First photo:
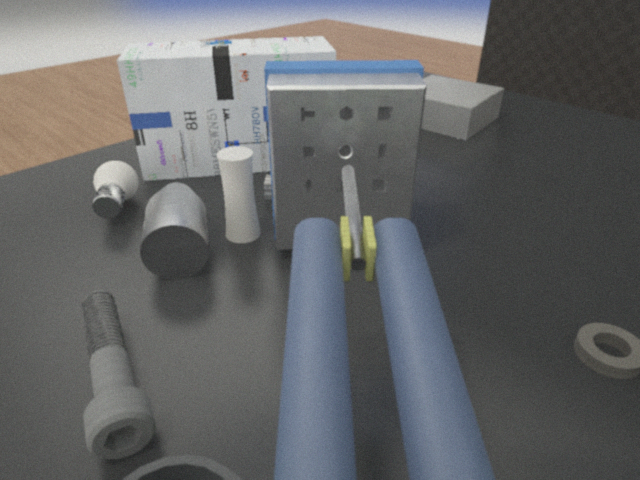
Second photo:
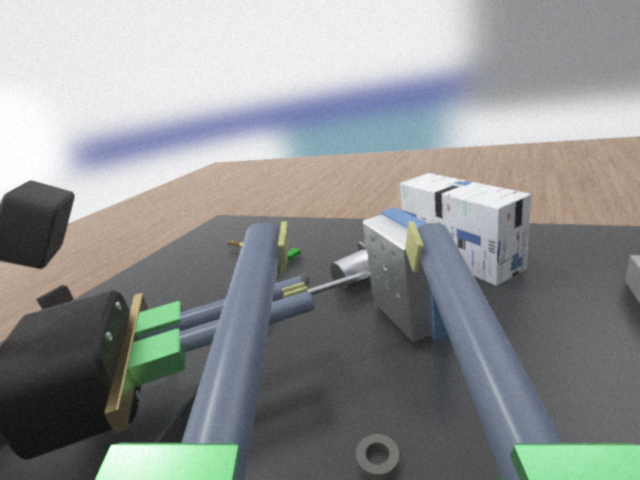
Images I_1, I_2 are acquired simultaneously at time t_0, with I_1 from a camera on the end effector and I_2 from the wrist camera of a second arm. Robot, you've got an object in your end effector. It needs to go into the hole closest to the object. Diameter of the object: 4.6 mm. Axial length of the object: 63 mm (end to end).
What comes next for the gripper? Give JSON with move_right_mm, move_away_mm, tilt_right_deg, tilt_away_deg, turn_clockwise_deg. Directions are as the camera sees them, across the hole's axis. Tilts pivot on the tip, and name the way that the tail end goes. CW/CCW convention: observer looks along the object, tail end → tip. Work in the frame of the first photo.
{"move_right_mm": 0.2, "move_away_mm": -1.5, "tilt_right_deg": 1, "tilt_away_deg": 1, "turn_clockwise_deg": 0}
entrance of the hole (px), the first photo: (345, 151)
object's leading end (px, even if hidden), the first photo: (347, 167)
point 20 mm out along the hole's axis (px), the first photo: (349, 173)
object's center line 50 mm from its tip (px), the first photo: (355, 238)
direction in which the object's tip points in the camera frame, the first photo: [0.00, -0.55, 0.84]
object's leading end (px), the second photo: (370, 272)
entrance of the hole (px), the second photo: (384, 266)
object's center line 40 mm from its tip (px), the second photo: (318, 289)
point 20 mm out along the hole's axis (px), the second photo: (359, 274)
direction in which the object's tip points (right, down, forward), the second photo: [0.94, -0.27, 0.23]
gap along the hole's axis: 11.7 mm
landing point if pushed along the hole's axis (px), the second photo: (385, 267)
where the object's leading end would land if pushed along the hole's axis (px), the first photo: (345, 155)
